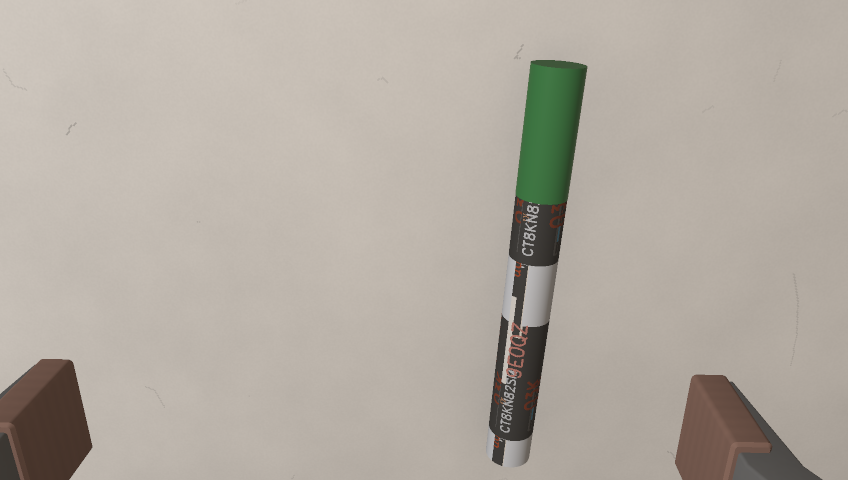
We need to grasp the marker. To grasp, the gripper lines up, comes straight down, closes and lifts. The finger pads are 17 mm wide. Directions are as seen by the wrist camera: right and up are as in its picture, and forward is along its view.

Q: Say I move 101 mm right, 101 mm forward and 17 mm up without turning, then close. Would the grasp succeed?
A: No.

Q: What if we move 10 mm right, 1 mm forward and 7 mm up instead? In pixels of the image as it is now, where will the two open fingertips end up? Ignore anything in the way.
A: [142, 364] and [737, 379]

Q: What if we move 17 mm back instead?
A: [30, 431] and [724, 449]
